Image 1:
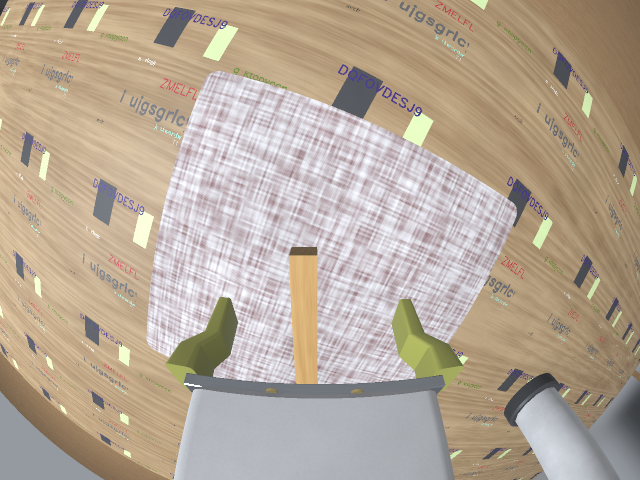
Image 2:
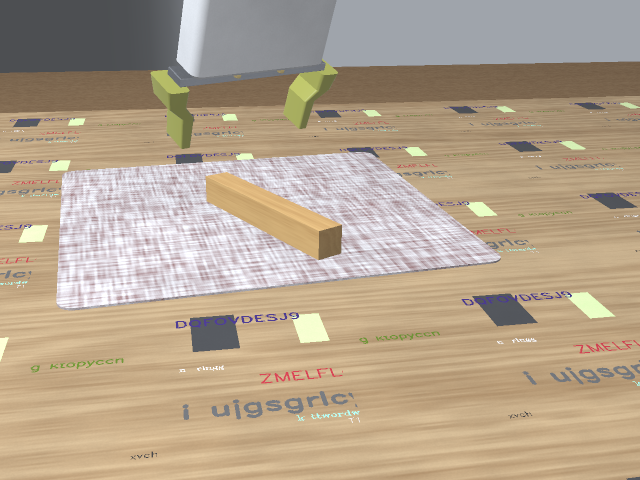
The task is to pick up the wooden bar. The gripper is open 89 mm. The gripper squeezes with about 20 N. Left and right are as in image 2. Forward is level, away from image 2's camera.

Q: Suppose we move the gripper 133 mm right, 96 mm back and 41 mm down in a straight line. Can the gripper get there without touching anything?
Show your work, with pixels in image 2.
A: Path of the gripper's tip: (239, 129) to (442, 237)
Height above the table: 56 mm to 15 mm
Nothing is in the way.
Answer: Yes
